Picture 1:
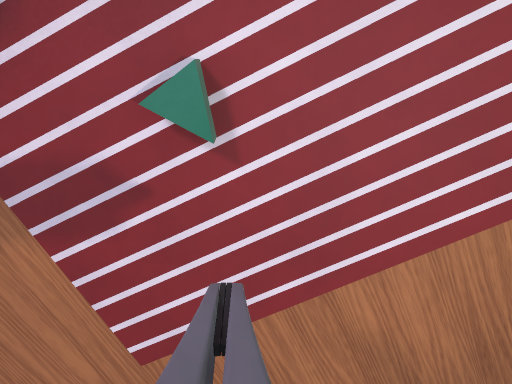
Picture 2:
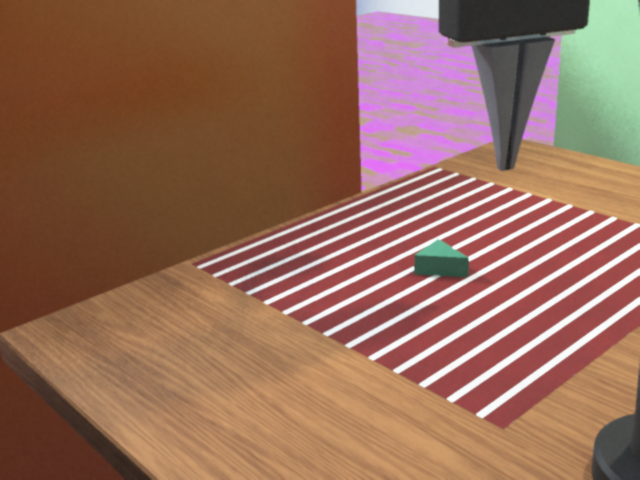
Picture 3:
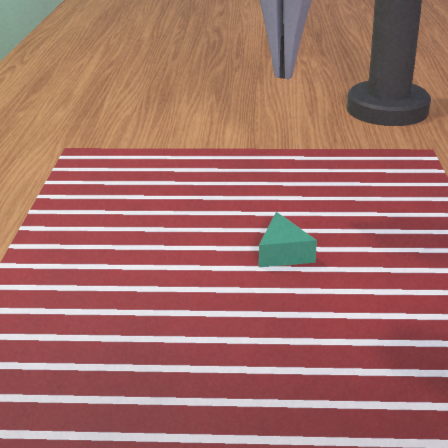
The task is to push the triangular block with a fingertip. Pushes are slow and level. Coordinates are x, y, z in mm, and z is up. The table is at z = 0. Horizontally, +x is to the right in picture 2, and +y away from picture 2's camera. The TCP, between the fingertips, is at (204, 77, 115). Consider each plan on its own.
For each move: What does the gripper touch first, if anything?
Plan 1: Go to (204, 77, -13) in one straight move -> The table
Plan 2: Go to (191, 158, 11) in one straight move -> Nothing
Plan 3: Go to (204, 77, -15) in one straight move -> The table
